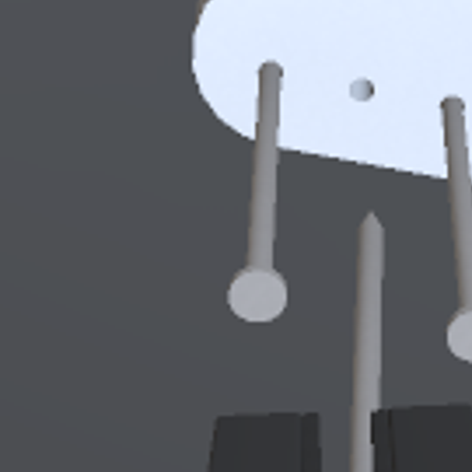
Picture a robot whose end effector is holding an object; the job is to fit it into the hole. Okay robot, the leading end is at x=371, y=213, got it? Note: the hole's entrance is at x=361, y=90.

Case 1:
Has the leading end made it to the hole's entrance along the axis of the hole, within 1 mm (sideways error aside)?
no
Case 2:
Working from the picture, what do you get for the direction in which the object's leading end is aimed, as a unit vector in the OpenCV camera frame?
[0.03, -0.48, 0.88]
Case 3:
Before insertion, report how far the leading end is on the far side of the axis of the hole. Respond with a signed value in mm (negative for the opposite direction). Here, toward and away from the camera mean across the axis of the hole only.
0.4
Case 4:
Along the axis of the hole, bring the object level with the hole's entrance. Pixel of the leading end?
x=367, y=93
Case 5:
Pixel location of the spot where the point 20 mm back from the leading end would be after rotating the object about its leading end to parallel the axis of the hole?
x=374, y=328
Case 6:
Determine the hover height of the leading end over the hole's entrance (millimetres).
25.0 mm
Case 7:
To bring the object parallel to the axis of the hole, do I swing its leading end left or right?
left
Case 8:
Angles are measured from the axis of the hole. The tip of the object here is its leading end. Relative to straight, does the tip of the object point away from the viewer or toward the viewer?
toward
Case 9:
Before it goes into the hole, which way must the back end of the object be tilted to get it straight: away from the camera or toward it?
The back end must be tilted 3° toward the camera.
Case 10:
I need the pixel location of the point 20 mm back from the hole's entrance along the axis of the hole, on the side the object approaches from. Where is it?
x=363, y=183
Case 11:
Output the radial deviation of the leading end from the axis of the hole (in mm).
0.7 mm
